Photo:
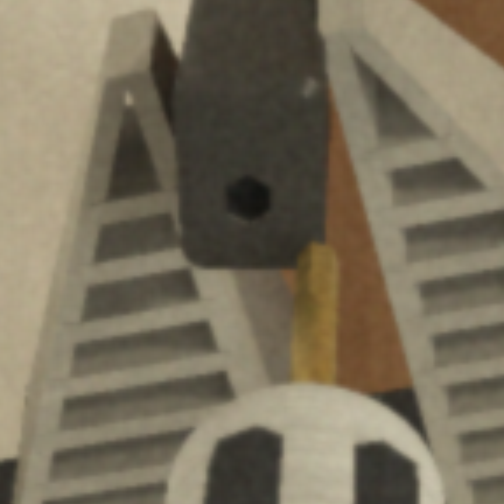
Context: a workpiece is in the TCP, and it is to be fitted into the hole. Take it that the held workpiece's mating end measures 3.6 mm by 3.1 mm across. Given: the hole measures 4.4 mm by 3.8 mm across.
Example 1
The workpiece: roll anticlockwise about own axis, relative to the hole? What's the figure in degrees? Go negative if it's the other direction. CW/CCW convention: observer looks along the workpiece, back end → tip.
15
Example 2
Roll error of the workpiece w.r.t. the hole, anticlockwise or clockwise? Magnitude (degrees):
anticlockwise, 15°
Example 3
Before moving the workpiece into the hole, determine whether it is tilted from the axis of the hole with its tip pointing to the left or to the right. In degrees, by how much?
0°
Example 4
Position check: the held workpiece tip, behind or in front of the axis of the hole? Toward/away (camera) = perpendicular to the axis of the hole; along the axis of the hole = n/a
behind
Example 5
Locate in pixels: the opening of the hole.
[247, 200]
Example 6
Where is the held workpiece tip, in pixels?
[318, 260]
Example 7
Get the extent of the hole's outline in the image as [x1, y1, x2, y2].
[225, 177, 269, 222]
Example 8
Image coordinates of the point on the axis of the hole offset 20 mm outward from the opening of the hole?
[235, 306]
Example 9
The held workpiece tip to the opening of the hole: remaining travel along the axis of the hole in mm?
2.7 mm
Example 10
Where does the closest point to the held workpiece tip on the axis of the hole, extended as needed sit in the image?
[246, 213]
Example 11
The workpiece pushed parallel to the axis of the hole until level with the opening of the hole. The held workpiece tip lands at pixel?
[318, 246]
